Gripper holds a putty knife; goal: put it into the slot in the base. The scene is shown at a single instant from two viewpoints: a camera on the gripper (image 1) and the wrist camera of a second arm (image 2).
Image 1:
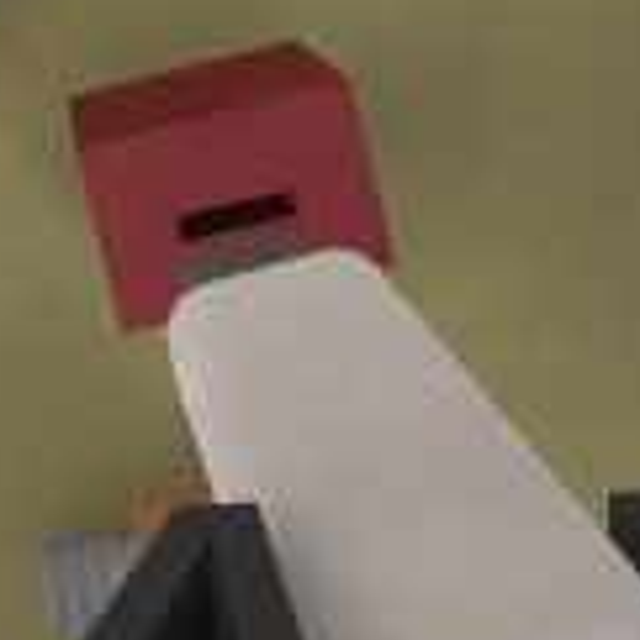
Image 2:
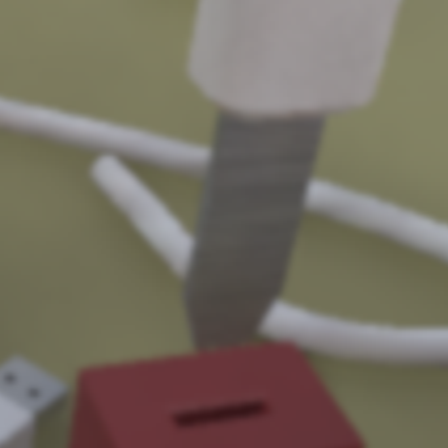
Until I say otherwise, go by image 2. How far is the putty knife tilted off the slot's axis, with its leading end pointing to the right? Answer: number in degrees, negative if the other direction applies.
-1

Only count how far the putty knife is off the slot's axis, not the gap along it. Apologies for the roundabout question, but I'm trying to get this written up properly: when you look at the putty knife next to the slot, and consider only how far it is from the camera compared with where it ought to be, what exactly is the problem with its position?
It's too close to the camera

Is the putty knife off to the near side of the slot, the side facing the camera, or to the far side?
near

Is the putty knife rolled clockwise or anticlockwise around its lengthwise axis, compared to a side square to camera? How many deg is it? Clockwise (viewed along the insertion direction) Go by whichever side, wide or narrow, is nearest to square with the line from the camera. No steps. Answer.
32 deg anticlockwise

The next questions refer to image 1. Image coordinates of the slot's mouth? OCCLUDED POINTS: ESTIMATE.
[238, 216]

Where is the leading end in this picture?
[230, 243]

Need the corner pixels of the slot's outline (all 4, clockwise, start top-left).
[177, 219], [293, 189], [299, 214], [183, 243]

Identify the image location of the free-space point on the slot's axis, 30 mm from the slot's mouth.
[274, 282]

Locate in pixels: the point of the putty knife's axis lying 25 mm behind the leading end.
[265, 305]

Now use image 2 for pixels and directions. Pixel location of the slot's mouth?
[222, 410]

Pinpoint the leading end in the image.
[221, 345]

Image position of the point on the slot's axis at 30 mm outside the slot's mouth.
[264, 213]

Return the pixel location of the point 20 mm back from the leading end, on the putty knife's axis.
[251, 208]

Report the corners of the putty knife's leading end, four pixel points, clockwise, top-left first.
[192, 346], [245, 339], [249, 344], [195, 351]

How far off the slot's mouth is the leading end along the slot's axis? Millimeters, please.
11.0 mm

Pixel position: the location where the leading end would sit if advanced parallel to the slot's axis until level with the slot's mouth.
[207, 412]

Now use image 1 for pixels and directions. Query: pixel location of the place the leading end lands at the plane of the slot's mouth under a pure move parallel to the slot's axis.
[219, 221]

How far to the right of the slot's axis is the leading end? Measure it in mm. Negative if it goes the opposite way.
-2.0

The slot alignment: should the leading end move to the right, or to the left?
Right
